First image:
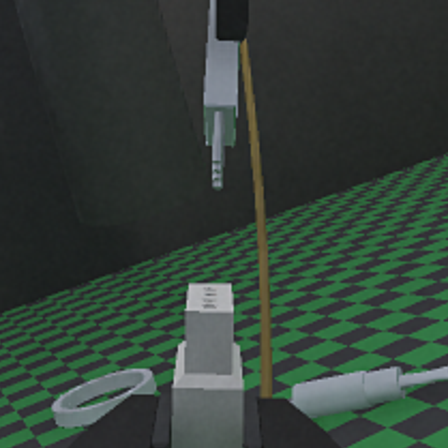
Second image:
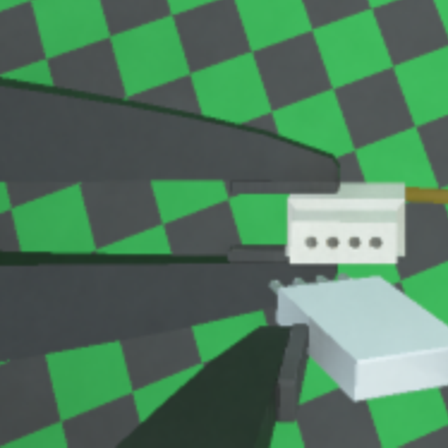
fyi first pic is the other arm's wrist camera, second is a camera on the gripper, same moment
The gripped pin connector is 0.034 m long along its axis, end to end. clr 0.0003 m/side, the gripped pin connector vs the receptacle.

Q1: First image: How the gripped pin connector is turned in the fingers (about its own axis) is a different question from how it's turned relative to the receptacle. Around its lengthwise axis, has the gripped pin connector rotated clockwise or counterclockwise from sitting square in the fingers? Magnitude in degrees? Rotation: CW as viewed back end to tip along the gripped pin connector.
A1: 2 degrees clockwise

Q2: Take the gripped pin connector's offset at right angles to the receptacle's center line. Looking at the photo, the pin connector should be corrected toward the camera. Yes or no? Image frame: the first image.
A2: No

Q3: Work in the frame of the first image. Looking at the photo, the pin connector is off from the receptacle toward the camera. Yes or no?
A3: Yes

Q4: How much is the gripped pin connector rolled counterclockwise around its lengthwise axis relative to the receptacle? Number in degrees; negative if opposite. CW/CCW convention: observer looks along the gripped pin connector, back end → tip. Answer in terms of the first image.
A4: -2

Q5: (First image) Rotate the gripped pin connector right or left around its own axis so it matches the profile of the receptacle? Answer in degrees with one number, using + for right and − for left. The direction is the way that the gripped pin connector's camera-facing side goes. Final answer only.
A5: 2

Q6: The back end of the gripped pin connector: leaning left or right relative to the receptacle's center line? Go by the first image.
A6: Right

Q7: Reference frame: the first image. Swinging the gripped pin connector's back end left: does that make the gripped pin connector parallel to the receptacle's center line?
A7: Yes

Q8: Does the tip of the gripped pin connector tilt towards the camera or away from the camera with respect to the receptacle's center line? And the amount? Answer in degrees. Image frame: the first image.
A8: 26 degrees towards
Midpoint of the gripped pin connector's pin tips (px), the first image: (217, 175)
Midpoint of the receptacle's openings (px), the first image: (209, 296)
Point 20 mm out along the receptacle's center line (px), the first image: (212, 158)
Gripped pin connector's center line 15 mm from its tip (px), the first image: (222, 80)
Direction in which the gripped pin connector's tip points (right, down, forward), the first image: [-0.05, 0.87, -0.49]
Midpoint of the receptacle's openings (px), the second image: (343, 243)
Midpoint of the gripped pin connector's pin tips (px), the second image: (308, 281)
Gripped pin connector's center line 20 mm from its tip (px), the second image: (365, 329)
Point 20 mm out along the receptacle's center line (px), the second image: (336, 280)
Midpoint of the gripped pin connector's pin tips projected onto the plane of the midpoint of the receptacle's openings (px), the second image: (317, 247)
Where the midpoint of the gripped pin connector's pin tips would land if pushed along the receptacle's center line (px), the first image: (214, 303)

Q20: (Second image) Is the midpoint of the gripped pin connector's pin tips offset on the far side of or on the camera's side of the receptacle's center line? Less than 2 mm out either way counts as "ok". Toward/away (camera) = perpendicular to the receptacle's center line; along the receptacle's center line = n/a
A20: ok
